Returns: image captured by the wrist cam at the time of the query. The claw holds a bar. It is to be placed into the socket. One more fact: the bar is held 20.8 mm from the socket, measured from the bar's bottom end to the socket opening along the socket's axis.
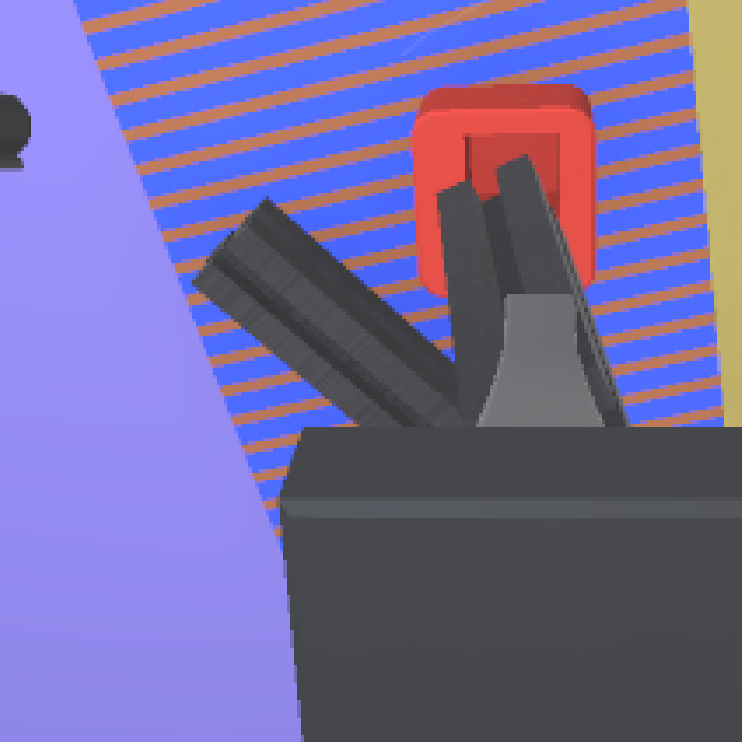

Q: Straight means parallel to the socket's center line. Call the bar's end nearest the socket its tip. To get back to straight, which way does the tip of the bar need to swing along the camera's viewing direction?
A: Away from the camera
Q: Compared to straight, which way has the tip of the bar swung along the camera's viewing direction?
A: Toward the camera
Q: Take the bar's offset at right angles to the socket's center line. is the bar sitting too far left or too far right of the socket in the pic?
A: too far left
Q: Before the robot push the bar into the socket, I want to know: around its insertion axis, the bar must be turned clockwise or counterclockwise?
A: Clockwise
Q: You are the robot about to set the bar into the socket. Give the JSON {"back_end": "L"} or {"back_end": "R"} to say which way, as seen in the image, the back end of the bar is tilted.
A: {"back_end": "R"}
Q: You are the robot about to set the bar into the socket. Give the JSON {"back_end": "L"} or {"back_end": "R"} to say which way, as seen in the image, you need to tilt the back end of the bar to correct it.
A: {"back_end": "L"}
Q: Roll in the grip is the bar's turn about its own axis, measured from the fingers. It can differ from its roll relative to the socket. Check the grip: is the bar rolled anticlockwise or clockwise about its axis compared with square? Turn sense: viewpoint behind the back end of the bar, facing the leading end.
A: anticlockwise
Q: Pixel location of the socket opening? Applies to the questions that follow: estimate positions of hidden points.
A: x=513, y=178
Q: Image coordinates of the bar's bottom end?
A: x=501, y=214
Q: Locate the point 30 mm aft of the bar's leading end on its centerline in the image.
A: x=517, y=280
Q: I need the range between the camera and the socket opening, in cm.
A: 25.7 cm
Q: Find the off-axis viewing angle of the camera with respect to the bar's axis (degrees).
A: 24°
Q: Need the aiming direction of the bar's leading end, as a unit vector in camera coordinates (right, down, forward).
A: [-0.10, -0.39, 0.91]
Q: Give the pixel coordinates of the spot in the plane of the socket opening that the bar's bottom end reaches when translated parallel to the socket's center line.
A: x=504, y=181
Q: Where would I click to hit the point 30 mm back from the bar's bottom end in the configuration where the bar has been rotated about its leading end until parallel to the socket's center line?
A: x=497, y=273
